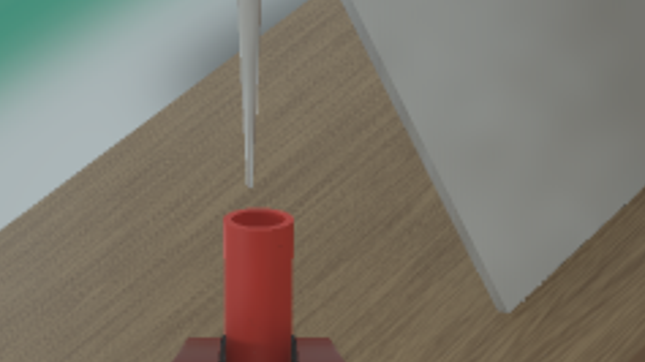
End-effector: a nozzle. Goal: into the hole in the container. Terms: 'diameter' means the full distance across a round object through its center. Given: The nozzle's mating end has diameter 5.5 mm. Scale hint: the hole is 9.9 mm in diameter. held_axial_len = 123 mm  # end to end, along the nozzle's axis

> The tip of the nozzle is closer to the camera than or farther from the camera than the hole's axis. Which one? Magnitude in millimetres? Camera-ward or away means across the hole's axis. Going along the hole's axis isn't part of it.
0.0 mm

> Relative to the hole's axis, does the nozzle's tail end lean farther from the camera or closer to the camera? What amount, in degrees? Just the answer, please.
0°
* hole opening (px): (258, 218)
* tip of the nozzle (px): (250, 186)
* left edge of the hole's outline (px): (231, 218)
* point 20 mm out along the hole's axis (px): (258, 109)
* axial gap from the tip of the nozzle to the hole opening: 6.1 mm
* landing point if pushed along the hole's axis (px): (250, 218)
